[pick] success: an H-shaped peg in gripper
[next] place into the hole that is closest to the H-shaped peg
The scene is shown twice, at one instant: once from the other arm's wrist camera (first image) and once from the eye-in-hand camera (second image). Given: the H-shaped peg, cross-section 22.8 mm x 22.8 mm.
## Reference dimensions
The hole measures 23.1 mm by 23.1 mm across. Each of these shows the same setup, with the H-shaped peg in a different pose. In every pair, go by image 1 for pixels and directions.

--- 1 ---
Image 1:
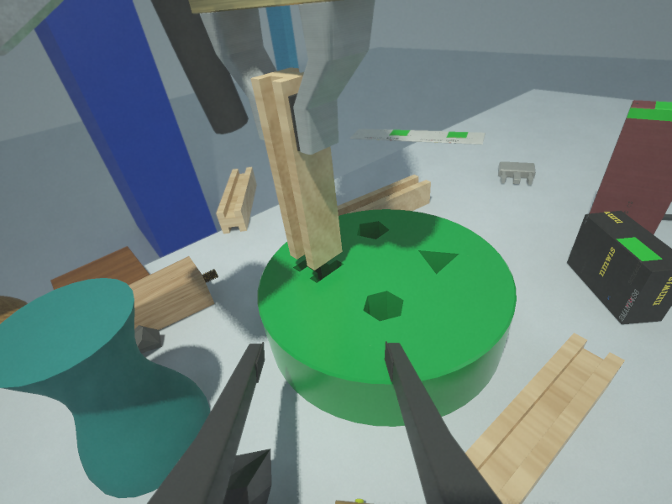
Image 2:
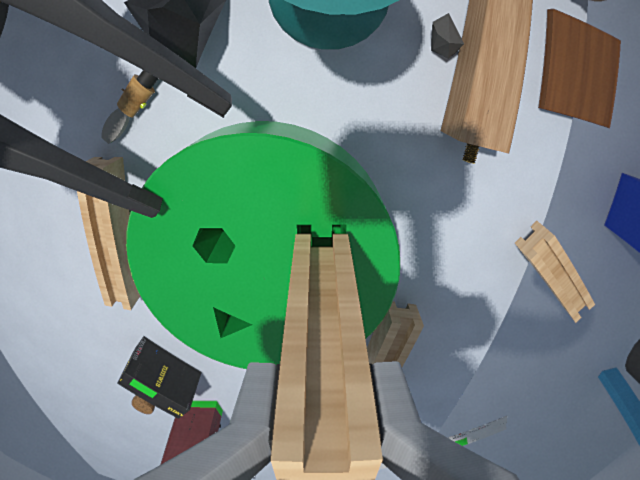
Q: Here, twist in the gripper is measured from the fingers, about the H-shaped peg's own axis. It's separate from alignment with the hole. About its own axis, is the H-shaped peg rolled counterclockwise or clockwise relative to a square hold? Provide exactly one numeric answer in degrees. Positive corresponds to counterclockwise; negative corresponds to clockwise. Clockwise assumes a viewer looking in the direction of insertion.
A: 0
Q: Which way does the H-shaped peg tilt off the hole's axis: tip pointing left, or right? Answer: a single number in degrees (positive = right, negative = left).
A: 0
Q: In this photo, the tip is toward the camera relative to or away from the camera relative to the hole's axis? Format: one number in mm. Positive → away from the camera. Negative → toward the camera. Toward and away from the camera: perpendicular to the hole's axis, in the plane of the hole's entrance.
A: 0.0
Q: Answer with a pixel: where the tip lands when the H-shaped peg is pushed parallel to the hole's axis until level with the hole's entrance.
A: [318, 265]
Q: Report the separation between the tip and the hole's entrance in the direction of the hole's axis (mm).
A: 9.8 mm

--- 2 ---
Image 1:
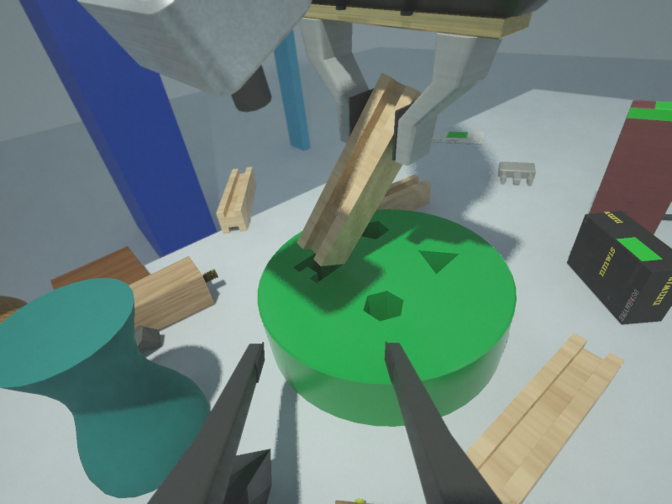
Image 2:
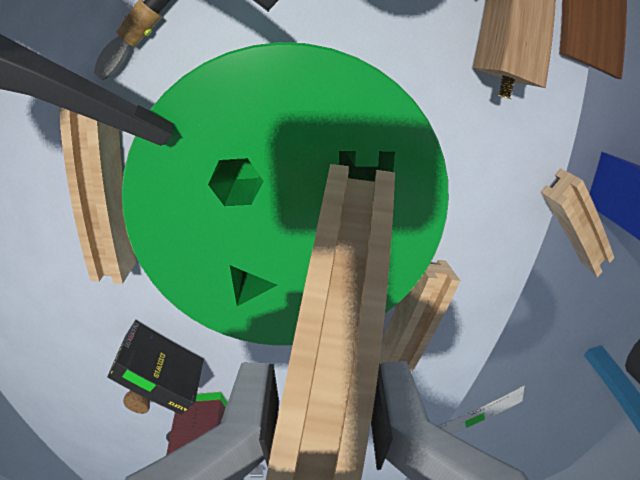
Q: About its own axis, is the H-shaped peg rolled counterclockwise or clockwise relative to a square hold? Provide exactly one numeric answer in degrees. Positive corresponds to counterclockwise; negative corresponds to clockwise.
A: 1
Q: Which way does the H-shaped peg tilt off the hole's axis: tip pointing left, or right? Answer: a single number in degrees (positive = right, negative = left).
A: -34
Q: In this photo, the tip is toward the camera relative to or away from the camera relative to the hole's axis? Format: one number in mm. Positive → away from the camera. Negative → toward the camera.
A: -4.1
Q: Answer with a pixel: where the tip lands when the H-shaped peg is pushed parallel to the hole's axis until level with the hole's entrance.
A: [323, 269]
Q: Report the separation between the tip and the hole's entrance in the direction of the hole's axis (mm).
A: 12.3 mm
